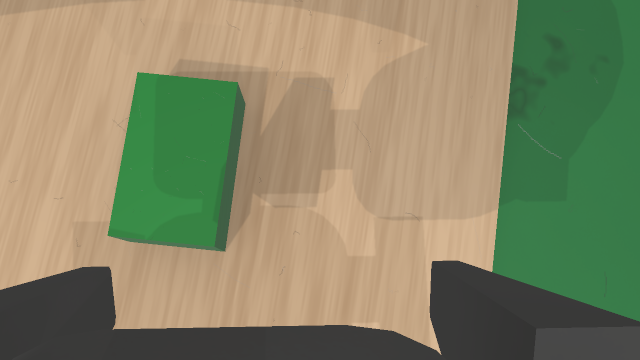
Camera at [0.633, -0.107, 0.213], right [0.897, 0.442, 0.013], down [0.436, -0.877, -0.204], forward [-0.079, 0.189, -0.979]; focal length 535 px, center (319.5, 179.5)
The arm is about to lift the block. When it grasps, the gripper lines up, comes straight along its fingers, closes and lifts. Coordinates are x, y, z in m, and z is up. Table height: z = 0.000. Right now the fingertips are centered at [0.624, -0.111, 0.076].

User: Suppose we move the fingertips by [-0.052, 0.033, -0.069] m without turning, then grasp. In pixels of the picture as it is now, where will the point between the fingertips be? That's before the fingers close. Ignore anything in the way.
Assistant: [206, 155]

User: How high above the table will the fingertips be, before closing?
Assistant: 0.007 m

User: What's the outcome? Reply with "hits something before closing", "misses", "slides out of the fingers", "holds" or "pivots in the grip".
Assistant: holds
